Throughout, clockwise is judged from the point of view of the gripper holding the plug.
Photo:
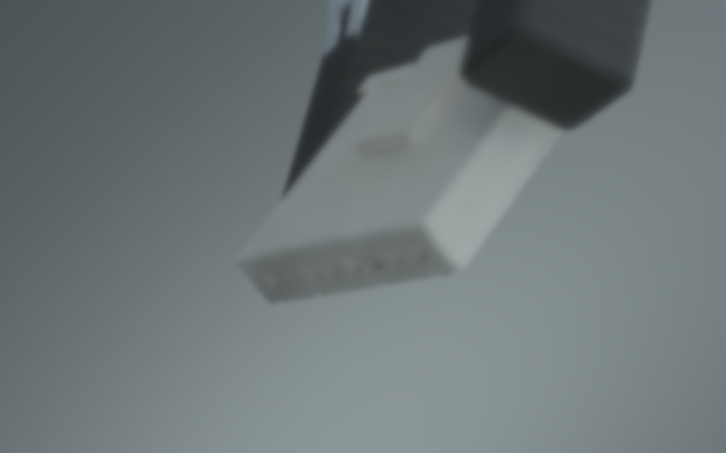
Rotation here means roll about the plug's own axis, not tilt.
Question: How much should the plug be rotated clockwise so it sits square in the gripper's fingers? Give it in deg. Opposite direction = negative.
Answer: 16
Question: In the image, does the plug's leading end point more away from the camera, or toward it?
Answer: Toward
